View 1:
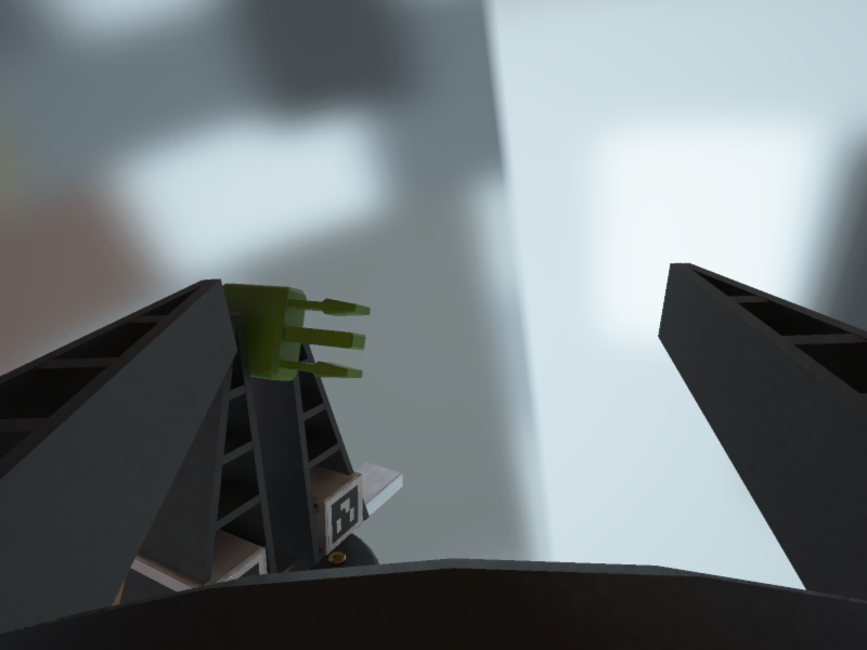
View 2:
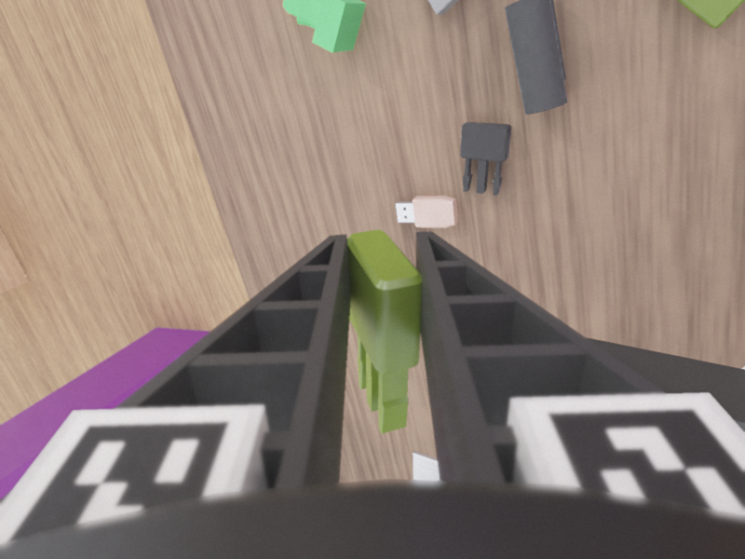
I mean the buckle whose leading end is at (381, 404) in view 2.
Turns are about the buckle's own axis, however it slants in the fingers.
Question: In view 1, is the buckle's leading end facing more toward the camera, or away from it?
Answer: Toward

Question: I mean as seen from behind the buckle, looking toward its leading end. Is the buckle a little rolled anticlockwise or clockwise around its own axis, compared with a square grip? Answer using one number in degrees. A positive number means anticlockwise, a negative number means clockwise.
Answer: 19

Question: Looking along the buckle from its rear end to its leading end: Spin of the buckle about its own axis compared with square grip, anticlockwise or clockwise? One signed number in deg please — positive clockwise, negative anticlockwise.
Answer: -19

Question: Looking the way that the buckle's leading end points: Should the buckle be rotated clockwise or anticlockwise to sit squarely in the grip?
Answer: Clockwise
